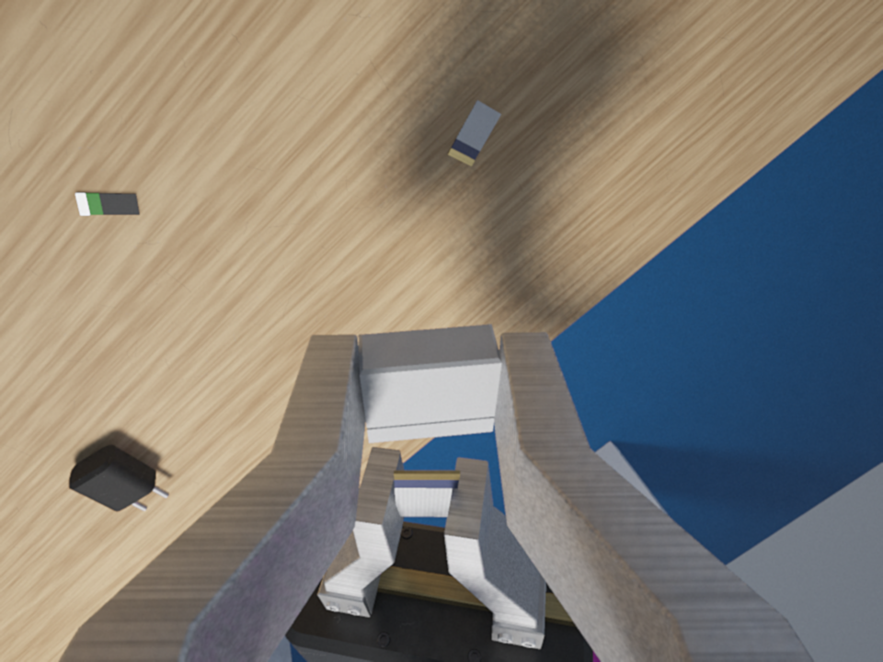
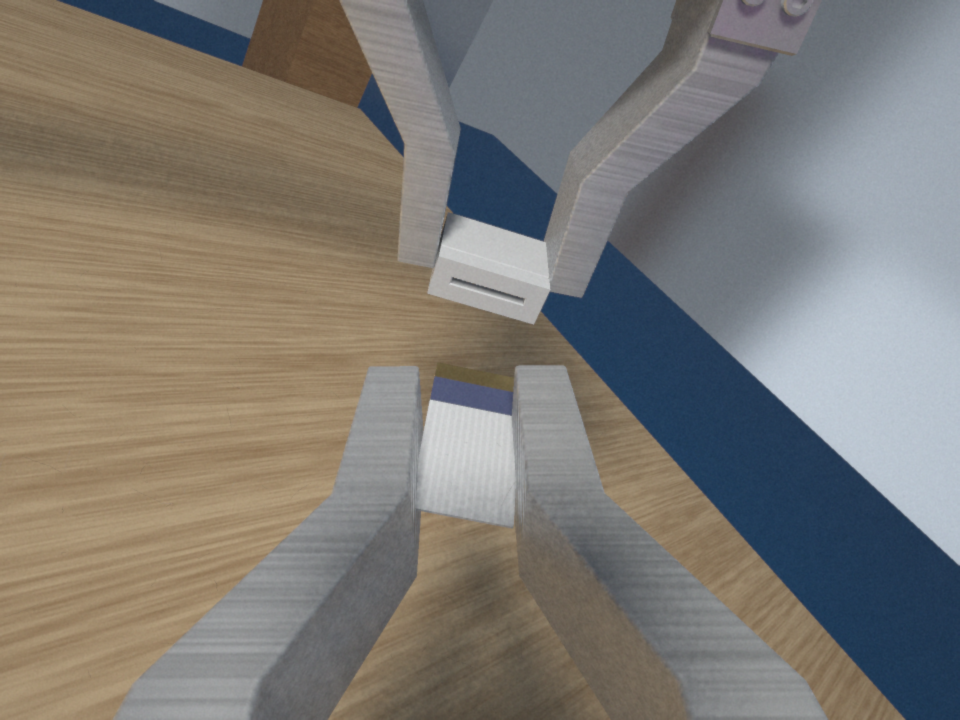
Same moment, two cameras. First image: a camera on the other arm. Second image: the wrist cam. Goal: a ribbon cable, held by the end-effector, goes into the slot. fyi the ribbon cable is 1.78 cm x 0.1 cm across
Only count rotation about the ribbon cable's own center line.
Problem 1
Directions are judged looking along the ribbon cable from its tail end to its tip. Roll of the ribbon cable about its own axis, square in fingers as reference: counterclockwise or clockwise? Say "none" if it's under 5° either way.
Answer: Clockwise

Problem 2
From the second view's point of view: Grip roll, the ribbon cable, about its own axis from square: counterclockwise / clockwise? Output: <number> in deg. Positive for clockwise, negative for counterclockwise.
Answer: +10

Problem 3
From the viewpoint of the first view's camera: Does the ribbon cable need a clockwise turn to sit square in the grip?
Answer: Yes

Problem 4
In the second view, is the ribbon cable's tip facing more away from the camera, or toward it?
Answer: Away
